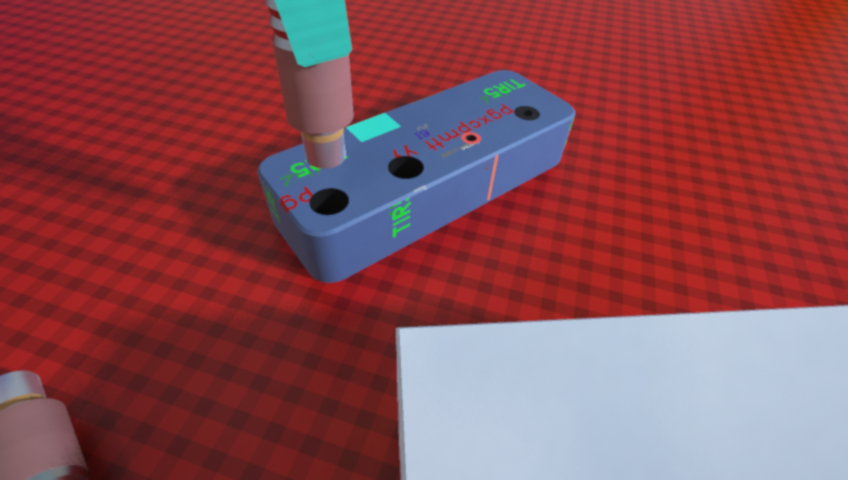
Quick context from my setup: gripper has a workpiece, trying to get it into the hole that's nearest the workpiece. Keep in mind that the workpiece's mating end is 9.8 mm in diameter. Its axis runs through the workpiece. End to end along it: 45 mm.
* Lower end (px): (325, 157)
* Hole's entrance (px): (329, 201)
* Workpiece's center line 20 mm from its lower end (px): (315, 80)
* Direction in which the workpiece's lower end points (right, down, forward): [-0.04, 0.71, 0.70]
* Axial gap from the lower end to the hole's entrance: 17.8 mm
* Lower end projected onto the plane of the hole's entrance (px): (334, 208)
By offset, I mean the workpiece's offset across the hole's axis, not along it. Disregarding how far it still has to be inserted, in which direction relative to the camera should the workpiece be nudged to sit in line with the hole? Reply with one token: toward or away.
away
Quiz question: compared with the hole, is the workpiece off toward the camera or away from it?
Toward it
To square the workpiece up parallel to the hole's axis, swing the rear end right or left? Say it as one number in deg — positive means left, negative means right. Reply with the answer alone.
+1
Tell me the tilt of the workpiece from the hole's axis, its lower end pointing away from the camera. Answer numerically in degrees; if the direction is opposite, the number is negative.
-4
